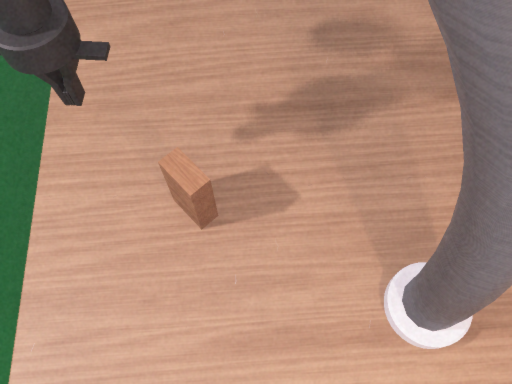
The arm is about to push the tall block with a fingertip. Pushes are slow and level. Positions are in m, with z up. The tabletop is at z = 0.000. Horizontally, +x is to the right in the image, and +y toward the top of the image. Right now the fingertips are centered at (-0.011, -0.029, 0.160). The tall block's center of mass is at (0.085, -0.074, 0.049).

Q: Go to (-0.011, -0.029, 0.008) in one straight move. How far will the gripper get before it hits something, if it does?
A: All the way
